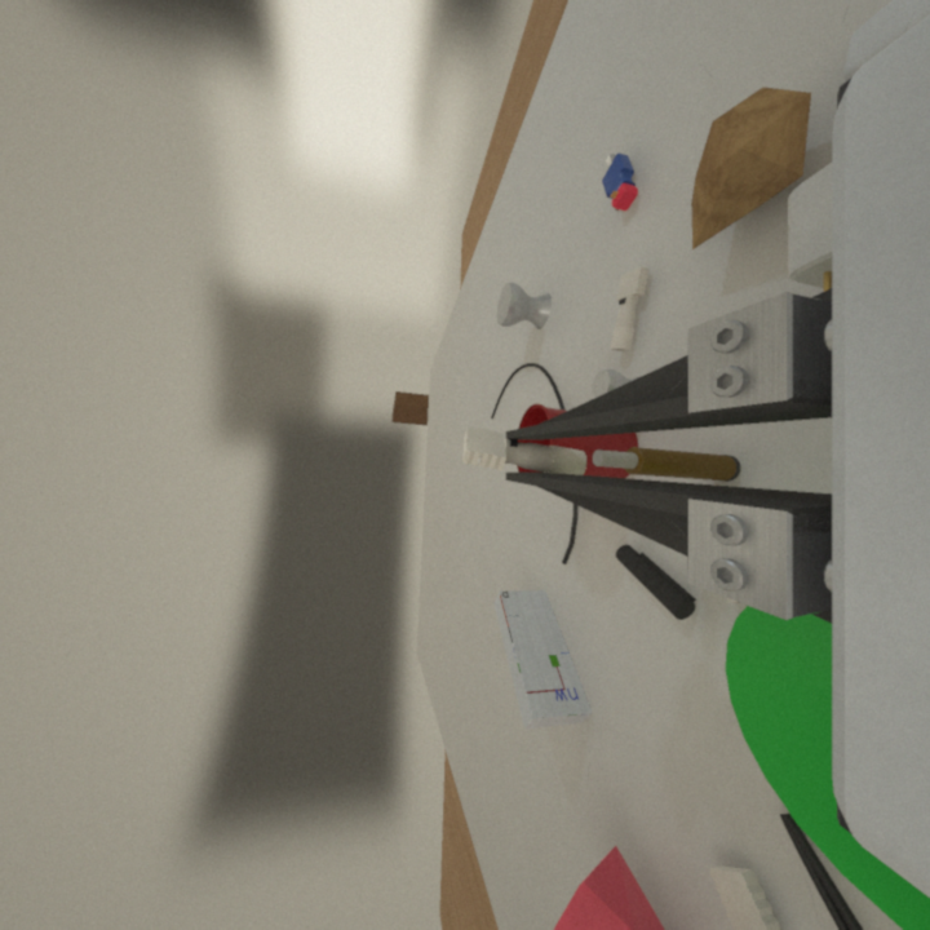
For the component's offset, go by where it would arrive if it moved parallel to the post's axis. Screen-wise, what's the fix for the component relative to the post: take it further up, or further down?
Take it further up on the screen.
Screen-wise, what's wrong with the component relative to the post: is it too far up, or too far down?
It's too far down on the screen.
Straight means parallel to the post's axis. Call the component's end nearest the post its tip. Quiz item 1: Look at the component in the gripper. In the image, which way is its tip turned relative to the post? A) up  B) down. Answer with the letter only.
B
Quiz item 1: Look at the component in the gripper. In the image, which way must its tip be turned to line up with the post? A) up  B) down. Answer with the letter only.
A
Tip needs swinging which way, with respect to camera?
Away from the camera.
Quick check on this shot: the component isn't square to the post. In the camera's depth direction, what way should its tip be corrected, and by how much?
Away from the camera, 9°
